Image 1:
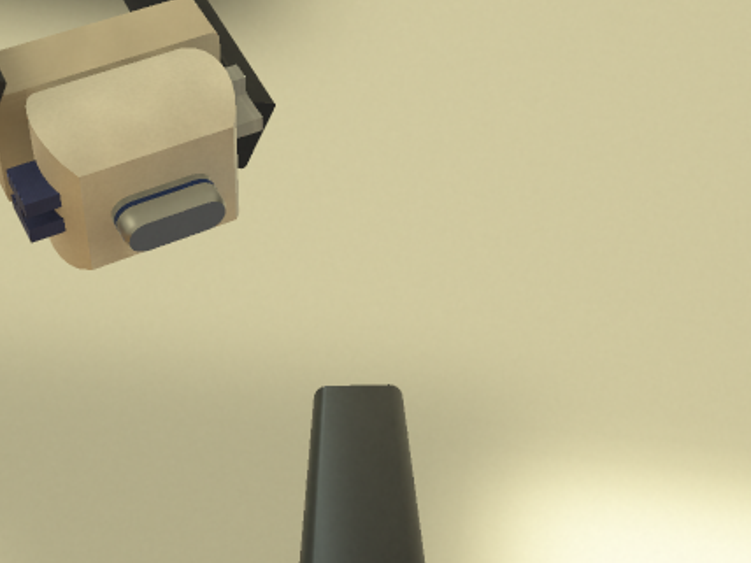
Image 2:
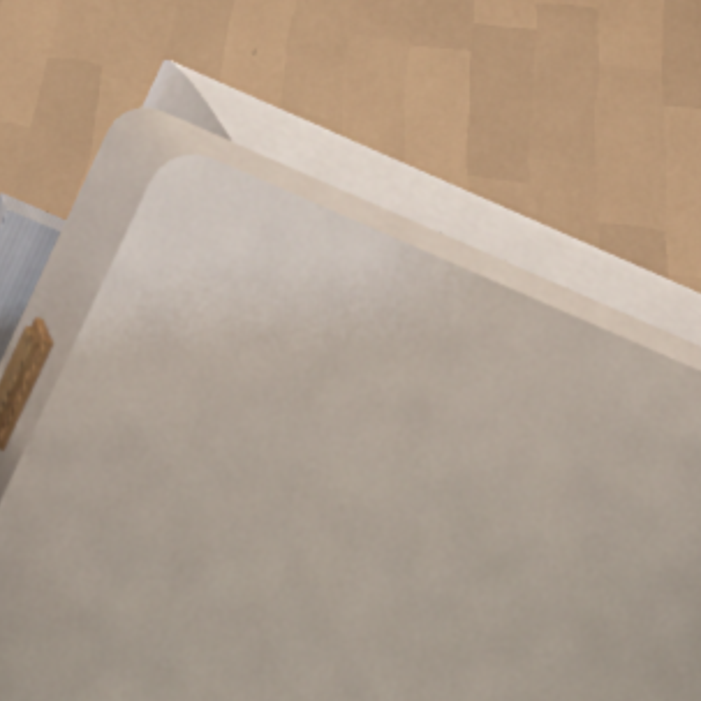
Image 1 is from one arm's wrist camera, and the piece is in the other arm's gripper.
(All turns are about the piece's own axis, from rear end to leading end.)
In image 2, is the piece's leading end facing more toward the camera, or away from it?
Away

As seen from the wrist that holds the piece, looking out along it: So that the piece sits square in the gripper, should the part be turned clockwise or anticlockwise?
Anticlockwise

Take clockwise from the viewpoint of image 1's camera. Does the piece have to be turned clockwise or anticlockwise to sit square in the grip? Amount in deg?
Clockwise, 25°
